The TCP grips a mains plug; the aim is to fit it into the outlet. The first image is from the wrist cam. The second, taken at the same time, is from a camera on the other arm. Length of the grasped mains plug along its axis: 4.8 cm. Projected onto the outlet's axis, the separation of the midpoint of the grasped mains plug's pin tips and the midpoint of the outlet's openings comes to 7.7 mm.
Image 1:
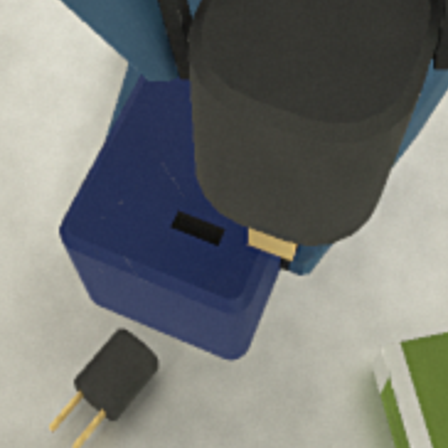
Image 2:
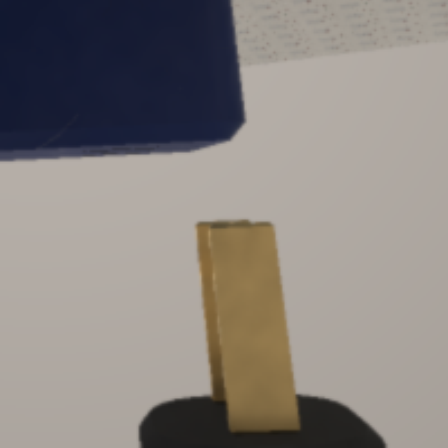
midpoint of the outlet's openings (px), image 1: (215, 190)
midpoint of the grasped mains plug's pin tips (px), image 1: (287, 207)
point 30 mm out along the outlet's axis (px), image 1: (211, 98)
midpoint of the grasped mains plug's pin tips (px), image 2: (231, 221)
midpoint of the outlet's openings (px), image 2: (118, 151)
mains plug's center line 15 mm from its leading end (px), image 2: (248, 379)
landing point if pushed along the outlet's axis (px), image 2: (222, 146)
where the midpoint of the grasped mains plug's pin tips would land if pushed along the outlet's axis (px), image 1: (284, 225)

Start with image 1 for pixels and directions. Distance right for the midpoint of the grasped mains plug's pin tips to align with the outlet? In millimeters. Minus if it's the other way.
-10.5

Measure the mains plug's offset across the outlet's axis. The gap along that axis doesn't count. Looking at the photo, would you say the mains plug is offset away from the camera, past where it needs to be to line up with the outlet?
No

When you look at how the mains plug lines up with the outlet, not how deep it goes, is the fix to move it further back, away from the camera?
Yes

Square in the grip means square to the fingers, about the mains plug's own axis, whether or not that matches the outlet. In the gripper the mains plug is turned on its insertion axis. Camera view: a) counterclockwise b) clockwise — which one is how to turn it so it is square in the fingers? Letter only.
a

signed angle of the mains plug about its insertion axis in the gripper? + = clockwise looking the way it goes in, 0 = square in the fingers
+21°

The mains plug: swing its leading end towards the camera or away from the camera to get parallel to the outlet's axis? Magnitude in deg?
away, 1°
